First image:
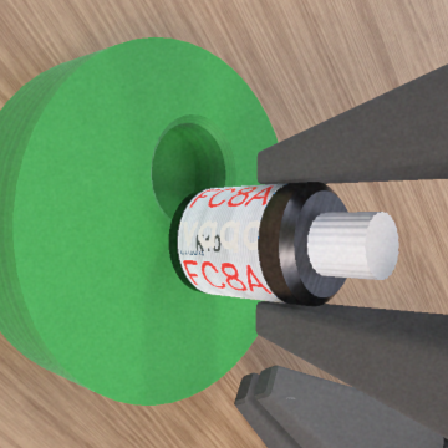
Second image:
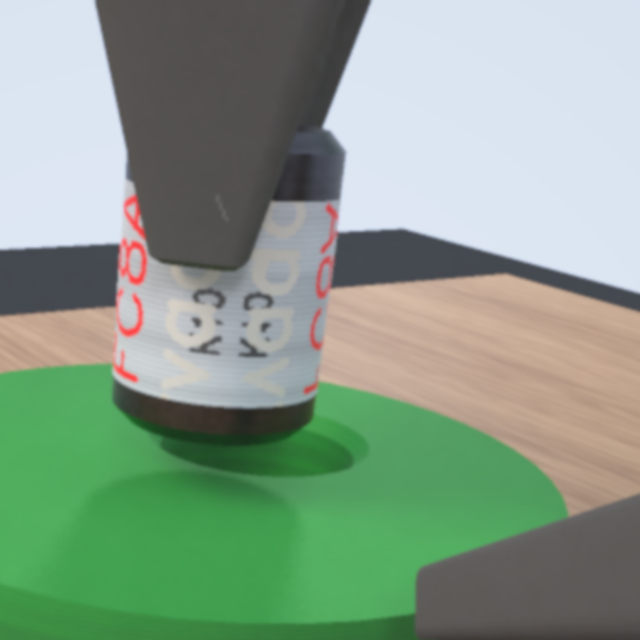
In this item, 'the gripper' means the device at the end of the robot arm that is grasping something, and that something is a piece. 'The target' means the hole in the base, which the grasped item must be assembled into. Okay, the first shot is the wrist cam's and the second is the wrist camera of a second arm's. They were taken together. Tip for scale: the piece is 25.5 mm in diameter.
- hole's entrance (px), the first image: x=196, y=174
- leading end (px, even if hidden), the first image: x=201, y=240
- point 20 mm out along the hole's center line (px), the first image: x=255, y=171
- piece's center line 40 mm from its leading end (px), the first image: x=346, y=244
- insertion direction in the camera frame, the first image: [-0.65, -0.03, 0.76]
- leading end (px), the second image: x=211, y=420
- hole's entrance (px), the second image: x=258, y=437
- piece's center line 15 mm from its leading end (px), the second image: x=222, y=301
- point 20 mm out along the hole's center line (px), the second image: x=272, y=294
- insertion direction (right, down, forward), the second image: [-0.08, 0.90, 0.44]
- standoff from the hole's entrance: 0.71 cm
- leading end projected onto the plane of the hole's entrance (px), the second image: x=207, y=473
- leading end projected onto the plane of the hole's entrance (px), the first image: x=181, y=238
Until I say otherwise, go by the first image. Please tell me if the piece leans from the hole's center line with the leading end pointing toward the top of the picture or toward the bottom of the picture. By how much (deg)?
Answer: down, 2°
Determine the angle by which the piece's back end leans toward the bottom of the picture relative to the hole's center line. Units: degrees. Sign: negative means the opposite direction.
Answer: -2
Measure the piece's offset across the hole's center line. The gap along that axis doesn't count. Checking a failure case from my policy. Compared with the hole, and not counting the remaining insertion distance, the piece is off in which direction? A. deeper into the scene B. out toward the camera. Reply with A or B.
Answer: B
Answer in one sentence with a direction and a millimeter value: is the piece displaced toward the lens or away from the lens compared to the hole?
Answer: It is displaced 4.6 mm toward the lens.
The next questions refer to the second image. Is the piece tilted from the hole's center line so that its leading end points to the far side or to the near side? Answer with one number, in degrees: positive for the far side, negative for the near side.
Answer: -2
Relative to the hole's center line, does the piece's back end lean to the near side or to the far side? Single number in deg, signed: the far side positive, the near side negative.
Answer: 2
